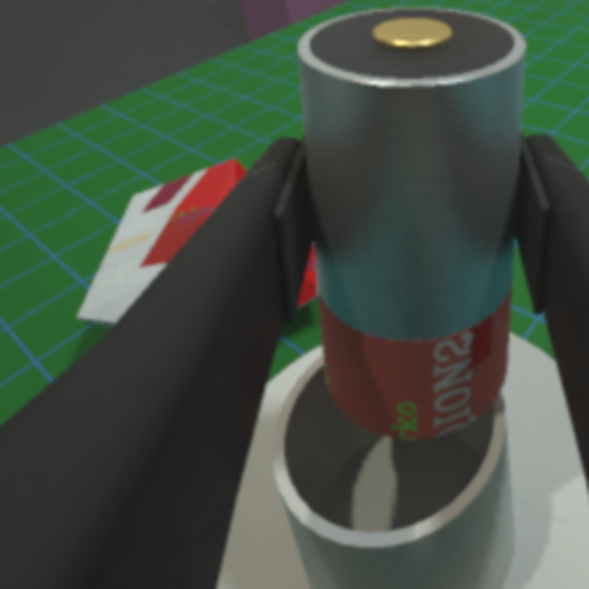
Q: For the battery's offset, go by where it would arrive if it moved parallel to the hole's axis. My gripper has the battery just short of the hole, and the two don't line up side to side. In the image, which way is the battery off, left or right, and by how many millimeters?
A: Right, 6.3 mm
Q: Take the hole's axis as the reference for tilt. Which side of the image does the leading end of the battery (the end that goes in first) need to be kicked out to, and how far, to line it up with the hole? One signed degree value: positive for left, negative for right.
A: -6°
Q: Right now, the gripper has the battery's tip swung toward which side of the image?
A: Left
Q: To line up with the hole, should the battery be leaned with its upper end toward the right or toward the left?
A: Its upper end should be leaned toward the left.
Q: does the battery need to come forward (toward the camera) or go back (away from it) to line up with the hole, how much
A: forward, 9.0 mm
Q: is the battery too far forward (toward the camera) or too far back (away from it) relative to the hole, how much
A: too far back, 9.0 mm
